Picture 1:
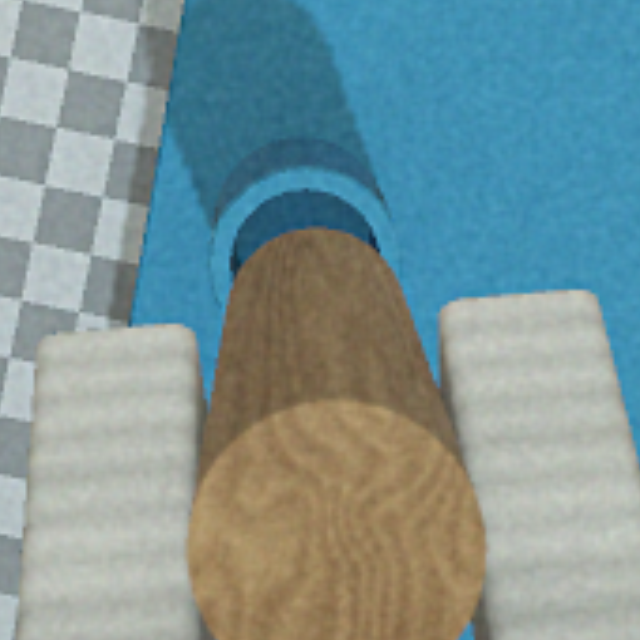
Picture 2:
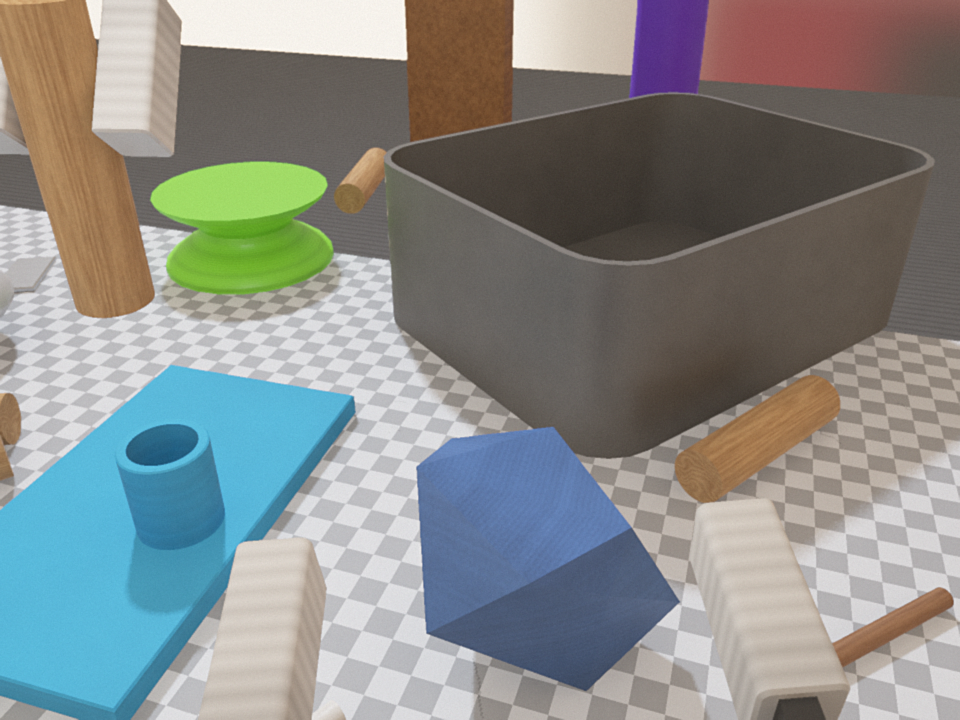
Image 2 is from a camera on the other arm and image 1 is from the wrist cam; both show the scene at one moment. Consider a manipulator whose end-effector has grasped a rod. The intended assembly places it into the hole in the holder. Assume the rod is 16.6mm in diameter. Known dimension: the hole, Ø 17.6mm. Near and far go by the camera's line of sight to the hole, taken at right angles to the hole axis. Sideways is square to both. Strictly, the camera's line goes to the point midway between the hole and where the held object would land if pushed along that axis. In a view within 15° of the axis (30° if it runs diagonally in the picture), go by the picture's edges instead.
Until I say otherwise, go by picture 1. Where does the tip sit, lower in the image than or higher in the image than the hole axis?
higher
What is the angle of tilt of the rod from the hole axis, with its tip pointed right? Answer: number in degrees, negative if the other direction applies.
1
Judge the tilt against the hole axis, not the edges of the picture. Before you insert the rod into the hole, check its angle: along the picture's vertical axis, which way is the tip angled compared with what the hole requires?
Down
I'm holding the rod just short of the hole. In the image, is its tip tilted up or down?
Down
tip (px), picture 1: x=316, y=318
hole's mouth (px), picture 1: x=305, y=264
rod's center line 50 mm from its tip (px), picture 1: x=330, y=483
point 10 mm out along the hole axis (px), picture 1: x=307, y=283
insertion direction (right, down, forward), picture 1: [0.00, -0.03, 1.00]
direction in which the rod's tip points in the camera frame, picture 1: [0.01, 0.00, 1.00]
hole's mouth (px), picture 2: x=162, y=444
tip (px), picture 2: x=115, y=299
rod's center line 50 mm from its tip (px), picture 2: x=53, y=65
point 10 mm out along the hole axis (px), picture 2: x=154, y=411
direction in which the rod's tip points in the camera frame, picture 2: [-0.01, 0.84, 0.55]
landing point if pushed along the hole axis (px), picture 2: x=155, y=454
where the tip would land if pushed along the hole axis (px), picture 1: x=304, y=229
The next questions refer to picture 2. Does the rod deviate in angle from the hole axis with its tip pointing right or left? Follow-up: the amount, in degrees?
0 degrees
